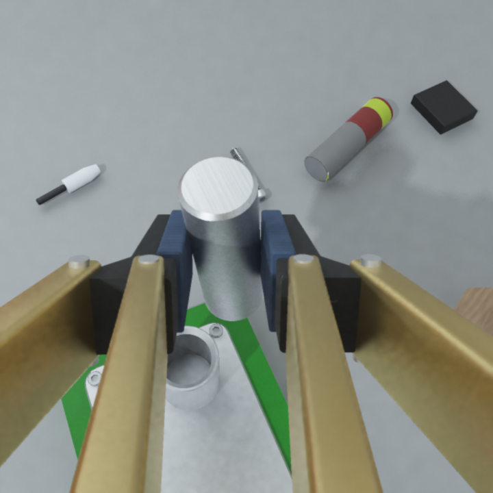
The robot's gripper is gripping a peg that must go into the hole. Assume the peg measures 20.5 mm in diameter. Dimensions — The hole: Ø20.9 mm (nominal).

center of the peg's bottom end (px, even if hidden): (233, 295)
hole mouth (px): (185, 357)
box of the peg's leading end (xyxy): [207, 272, 259, 319]
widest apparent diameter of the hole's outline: 53 px
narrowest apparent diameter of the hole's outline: 50 px
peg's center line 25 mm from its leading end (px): (228, 258)
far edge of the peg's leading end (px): (230, 272)
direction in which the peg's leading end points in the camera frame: [0.05, 0.52, 0.85]
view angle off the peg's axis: 27°
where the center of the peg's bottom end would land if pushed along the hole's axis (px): (232, 332)
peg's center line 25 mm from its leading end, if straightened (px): (234, 262)
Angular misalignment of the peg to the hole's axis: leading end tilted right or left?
right
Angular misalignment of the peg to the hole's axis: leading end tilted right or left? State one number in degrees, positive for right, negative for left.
+4
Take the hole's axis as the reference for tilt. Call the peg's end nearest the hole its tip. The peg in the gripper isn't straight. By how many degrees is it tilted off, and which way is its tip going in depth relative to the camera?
3°, tip toward the camera
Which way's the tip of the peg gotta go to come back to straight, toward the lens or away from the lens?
Away
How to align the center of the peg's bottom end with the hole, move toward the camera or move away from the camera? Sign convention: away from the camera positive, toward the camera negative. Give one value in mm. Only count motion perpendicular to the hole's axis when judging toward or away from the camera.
-8.5
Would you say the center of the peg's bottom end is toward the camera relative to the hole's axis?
no
